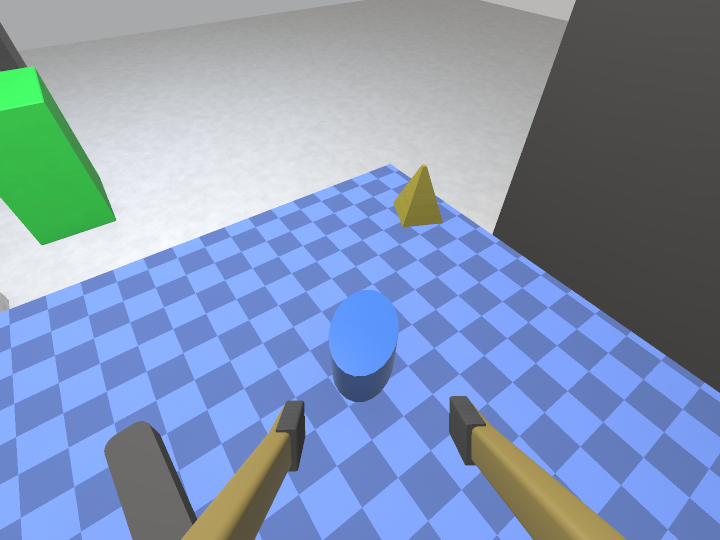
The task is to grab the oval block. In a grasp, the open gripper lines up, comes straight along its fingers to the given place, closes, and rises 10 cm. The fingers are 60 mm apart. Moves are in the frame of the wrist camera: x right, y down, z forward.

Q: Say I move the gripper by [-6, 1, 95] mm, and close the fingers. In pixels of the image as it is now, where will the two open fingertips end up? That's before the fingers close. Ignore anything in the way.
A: [317, 362] and [406, 360]

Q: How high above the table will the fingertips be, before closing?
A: 21 mm

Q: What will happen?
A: It's held firmly, and lifts cleanly.

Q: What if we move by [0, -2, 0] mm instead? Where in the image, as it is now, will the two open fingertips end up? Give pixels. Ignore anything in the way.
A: [305, 414] and [448, 410]

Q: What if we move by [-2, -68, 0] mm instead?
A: [299, 254] and [443, 252]

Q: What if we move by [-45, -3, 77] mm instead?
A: [251, 363] and [347, 361]

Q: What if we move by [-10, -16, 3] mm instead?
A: [283, 378] and [424, 374]
